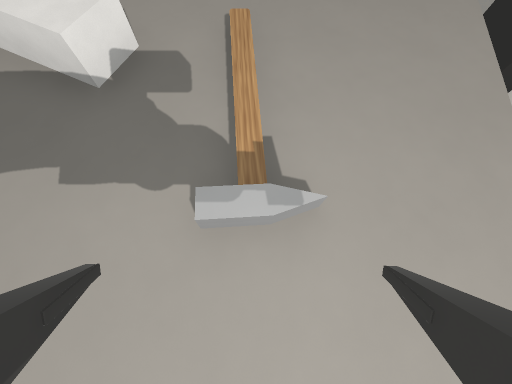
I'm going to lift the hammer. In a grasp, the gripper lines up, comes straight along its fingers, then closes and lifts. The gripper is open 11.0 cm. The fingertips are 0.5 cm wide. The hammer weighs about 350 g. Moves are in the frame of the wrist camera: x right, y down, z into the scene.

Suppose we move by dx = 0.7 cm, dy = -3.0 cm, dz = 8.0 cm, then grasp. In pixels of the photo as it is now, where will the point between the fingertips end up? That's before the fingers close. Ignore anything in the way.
[260, 192]

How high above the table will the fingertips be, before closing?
1.4 cm

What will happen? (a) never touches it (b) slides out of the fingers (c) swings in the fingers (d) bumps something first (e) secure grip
e

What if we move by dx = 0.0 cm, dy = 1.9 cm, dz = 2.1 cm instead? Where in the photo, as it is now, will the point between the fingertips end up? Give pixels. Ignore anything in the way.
[246, 295]

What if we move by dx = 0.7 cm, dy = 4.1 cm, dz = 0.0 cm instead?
[263, 373]

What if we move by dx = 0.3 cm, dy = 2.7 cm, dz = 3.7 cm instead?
[253, 298]

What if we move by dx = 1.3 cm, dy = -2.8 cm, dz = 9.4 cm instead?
[266, 194]

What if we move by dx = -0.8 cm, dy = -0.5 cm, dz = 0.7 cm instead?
[225, 253]

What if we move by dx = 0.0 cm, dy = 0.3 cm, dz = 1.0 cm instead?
[246, 268]

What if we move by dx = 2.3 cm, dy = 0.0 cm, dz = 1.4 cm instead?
[298, 259]

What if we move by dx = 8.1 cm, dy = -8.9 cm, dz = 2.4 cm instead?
[411, 71]
